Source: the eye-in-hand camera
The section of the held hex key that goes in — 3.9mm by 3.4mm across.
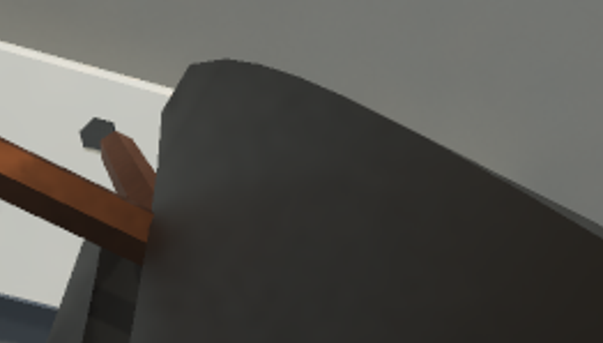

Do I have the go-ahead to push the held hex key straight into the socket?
Not yet. Twist the held hex key 11° counterclockwise, as seen from its back end. Move the held hex key 1 mm left. Then slide it straight in.
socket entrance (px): [98, 136]
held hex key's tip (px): [116, 148]
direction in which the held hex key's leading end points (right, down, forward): [-0.10, -0.14, 0.98]
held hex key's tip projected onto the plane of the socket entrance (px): [109, 138]
